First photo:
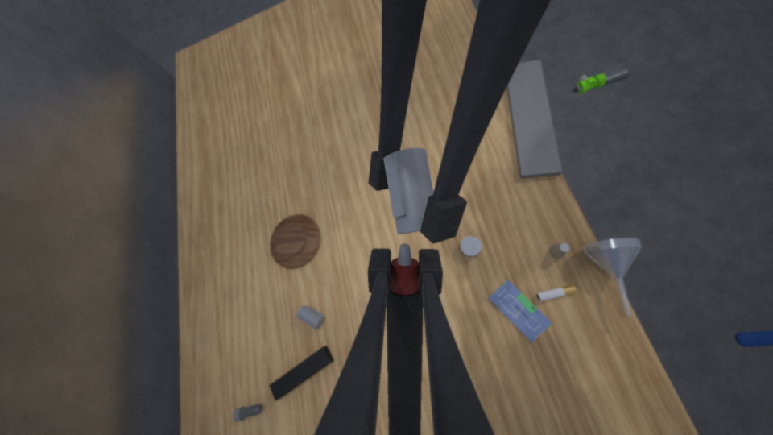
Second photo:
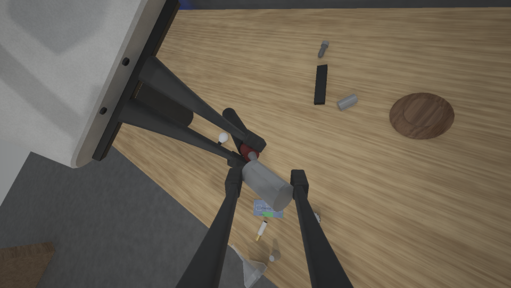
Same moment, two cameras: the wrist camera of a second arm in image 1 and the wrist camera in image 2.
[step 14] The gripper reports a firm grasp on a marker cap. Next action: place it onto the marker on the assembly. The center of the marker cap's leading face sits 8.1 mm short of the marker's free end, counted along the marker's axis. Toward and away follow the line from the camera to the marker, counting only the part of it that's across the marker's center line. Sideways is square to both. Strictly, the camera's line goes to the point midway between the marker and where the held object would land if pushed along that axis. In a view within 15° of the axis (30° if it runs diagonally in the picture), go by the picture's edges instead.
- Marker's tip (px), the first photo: [404, 245]
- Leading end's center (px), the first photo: [418, 231]
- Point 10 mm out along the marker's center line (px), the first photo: [404, 225]
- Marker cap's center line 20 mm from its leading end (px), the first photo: [411, 189]
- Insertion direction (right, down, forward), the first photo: [0.02, 0.96, 0.26]
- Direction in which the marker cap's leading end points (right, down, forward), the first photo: [0.16, 0.98, -0.08]
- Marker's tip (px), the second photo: [254, 160]
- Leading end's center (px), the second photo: [250, 170]
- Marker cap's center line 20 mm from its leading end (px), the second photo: [267, 184]
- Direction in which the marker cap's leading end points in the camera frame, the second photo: [-0.60, -0.40, 0.69]
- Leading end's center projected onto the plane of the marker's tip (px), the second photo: [248, 165]
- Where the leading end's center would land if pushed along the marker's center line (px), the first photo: [418, 247]
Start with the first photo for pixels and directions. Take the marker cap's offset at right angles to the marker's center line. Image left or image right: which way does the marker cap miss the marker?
Image right
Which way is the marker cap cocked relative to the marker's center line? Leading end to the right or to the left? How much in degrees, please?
Right, 10 deg
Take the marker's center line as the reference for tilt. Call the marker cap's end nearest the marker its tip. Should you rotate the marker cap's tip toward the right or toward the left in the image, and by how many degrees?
Toward the left, 10°
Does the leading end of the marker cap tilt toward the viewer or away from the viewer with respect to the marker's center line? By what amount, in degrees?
Toward, 19 deg
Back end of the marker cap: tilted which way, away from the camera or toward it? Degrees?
Away from the camera, 19°
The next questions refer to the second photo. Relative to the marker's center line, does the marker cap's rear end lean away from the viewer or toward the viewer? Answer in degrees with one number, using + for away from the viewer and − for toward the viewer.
11
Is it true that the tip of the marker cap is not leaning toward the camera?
No
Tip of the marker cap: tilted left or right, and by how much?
Left by 18°
